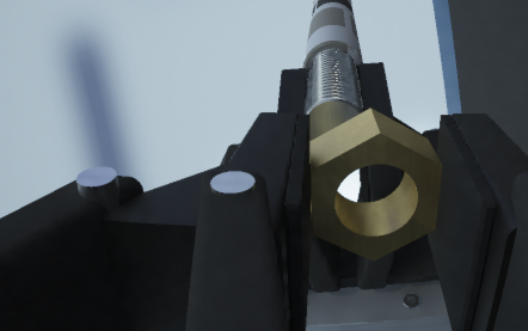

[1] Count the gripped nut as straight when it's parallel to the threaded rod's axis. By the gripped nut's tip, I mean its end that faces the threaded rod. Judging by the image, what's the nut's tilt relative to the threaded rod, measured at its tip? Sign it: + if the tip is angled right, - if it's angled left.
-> -4°
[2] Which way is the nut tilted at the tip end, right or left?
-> Left
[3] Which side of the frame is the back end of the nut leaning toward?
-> Right
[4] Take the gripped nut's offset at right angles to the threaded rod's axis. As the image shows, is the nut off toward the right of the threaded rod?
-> Yes
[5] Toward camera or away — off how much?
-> 2.7 mm away from the camera.
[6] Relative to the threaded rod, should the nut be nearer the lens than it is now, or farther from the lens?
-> Nearer
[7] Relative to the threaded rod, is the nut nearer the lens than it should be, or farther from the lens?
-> Farther
